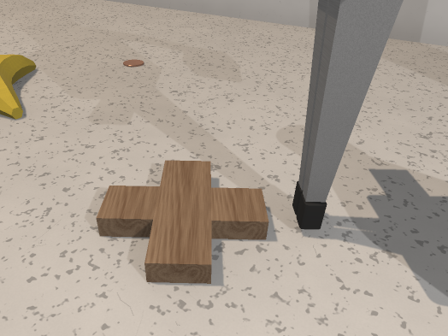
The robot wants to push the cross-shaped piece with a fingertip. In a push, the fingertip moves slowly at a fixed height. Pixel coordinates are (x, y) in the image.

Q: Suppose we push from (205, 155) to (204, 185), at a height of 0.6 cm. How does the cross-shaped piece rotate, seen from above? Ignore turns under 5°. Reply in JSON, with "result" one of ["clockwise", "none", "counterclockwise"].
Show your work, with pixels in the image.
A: In the image, it goes mostly down.
The center of mass is at (184, 211).
The push's line passes right of the center of mass.
Pushing down, right of the center of mass, turns it clockwise.
Answer: {"result": "clockwise"}
